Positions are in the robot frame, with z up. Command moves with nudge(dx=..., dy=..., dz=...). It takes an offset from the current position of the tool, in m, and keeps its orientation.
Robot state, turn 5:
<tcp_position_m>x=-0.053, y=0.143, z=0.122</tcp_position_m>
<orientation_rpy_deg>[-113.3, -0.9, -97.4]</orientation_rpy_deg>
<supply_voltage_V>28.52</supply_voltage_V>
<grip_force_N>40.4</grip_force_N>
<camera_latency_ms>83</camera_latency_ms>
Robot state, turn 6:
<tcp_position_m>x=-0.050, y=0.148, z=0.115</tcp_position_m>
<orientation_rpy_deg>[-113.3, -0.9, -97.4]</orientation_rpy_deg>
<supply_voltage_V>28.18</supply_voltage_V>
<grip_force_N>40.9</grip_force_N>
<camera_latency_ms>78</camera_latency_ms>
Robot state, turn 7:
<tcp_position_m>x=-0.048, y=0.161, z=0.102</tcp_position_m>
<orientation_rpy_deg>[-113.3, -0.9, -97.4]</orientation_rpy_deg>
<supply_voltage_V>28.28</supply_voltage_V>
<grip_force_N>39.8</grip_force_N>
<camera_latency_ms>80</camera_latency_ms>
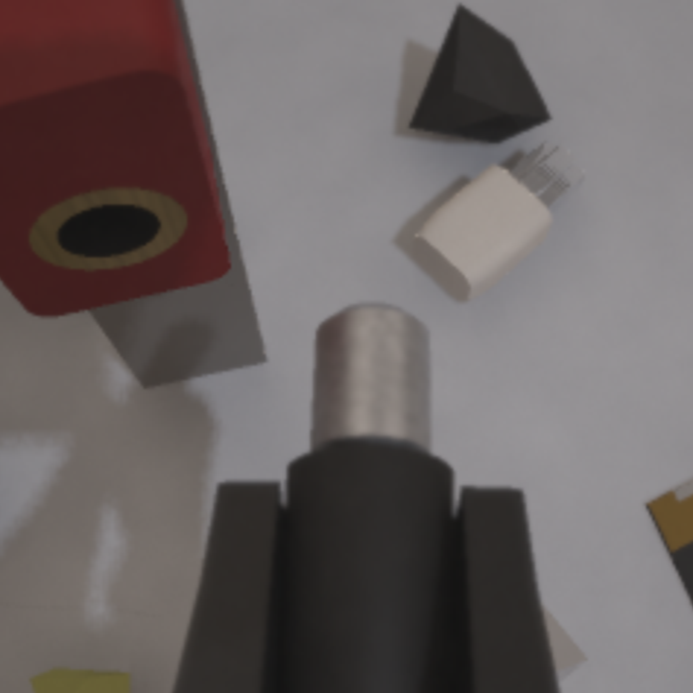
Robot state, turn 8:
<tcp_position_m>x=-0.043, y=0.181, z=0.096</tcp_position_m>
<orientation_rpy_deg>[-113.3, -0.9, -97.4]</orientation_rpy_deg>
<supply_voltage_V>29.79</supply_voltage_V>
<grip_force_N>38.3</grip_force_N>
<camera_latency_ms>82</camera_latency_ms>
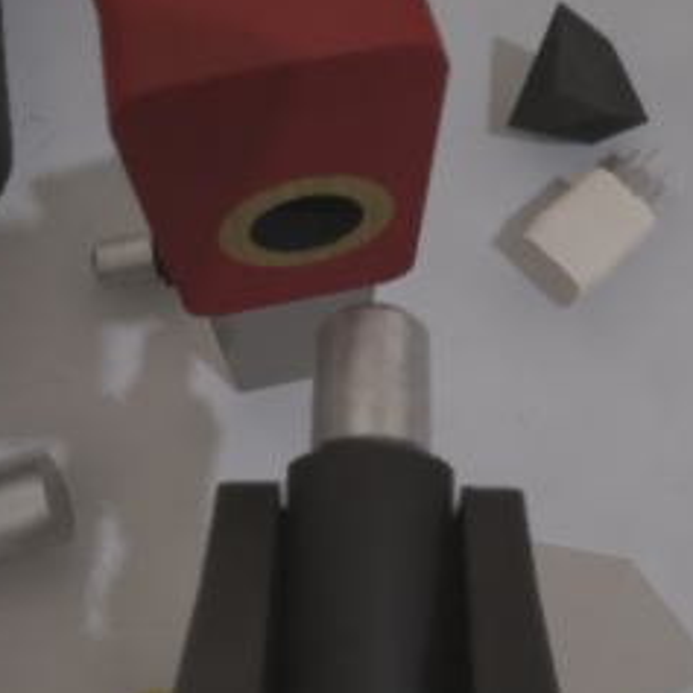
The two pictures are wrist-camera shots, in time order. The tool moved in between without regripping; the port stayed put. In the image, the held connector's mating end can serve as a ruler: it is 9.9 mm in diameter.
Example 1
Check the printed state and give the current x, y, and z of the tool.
x=-0.043, y=0.181, z=0.096
